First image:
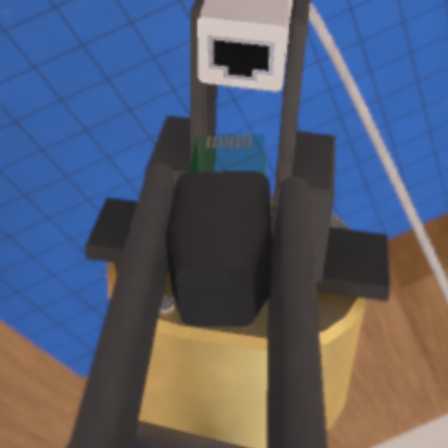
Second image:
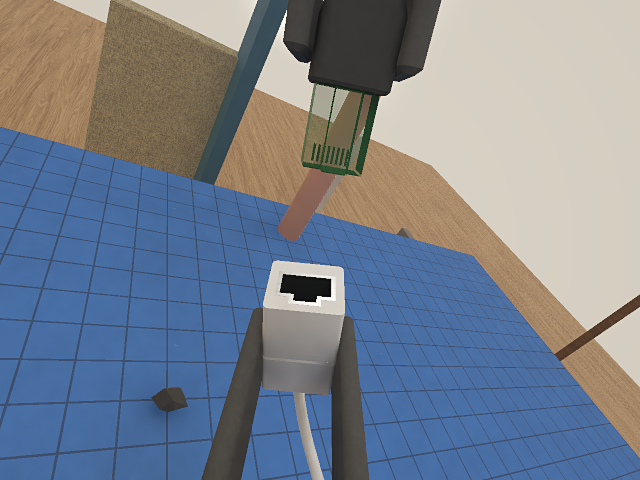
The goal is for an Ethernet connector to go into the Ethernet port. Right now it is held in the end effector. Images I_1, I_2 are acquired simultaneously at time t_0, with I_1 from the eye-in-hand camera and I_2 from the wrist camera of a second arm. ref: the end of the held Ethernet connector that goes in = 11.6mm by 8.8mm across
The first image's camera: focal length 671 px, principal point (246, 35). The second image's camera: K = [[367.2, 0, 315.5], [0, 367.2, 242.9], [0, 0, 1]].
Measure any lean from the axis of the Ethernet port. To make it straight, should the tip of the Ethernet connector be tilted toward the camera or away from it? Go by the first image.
The tip should be tilted 13° toward the camera.
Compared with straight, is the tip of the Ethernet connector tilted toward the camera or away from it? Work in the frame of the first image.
The tip is tilted 13° away from the camera.
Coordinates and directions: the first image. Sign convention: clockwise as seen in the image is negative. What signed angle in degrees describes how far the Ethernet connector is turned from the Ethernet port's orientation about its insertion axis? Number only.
5
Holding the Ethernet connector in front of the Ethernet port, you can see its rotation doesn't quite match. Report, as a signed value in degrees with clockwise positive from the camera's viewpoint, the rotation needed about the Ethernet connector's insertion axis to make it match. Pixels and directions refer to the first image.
+5 degrees
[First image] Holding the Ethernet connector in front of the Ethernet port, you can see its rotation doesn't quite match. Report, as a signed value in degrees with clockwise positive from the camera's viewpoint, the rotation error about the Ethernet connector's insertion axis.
-5 degrees
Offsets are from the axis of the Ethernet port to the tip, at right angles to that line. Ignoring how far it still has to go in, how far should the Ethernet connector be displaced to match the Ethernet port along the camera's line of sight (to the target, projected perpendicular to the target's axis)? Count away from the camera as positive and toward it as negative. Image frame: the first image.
+2.8 mm
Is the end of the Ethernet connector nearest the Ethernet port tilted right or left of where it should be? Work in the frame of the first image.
left
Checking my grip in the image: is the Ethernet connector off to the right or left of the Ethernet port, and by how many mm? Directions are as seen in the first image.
Right, 2.0 mm
